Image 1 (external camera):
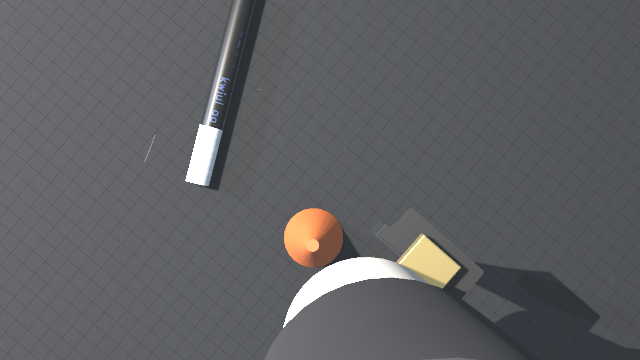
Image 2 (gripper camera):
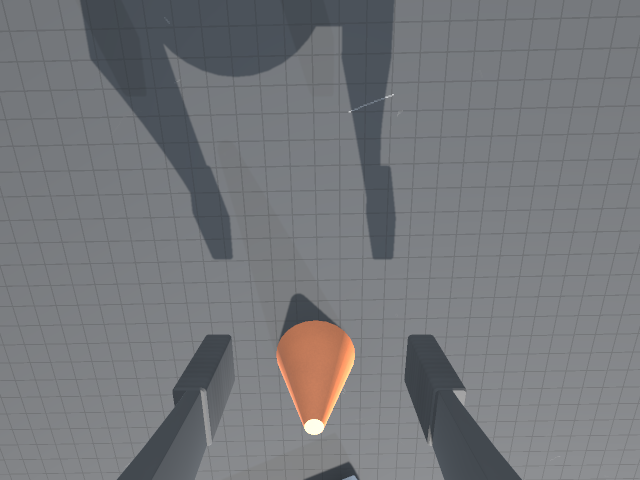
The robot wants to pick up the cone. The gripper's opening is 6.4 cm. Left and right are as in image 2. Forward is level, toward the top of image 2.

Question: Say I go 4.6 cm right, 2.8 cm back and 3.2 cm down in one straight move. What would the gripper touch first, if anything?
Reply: The cone
